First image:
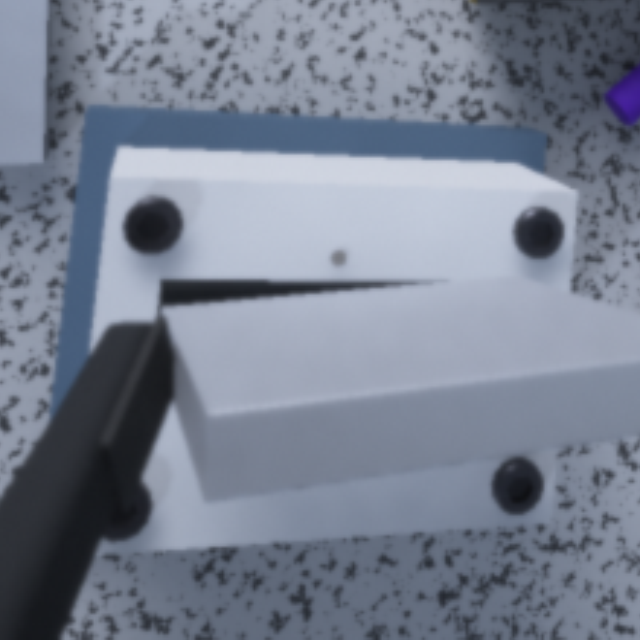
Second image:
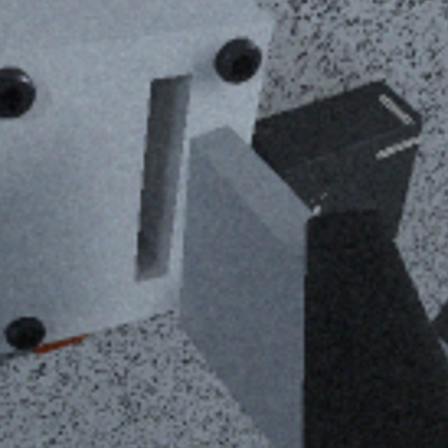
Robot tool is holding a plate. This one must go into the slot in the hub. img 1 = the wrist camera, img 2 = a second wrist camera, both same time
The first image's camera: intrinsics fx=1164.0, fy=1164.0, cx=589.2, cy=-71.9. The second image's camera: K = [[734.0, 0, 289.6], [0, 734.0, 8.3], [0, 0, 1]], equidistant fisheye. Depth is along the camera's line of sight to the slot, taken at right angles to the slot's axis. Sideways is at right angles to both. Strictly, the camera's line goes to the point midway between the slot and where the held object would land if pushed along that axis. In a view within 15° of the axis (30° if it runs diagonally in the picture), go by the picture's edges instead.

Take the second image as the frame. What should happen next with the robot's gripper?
Swing the plate's rear end 5° left and 5° toward the camera, pivoting on its leading end. Turn it 5° clockwise, as seen from its rear end. Move the plate 1.3 mm left and 0.7 mm toward the camera. Then guide it straight in.
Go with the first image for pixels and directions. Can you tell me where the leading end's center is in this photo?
(348, 315)
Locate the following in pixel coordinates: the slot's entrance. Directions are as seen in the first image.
(333, 305)
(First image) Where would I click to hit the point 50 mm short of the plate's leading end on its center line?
(474, 400)
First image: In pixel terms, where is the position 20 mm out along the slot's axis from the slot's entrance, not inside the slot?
(358, 349)
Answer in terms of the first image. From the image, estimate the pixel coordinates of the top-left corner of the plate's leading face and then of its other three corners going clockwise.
(161, 307), (515, 275), (516, 323), (160, 361)
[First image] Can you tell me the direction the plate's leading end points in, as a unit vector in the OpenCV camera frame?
[-0.39, 0.17, 0.91]
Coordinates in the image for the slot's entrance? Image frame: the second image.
(159, 190)
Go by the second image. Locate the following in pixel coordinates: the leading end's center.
(199, 237)
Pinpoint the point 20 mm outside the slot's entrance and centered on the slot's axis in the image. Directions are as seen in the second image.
(217, 281)
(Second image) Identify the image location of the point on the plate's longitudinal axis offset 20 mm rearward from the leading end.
(280, 335)
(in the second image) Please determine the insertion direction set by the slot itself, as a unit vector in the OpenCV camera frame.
[-0.51, -0.46, 0.72]
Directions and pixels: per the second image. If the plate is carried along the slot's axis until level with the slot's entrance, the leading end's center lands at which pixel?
(168, 188)
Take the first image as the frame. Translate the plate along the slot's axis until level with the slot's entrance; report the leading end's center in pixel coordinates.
(335, 293)
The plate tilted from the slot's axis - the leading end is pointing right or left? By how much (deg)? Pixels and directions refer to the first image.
left, 6°
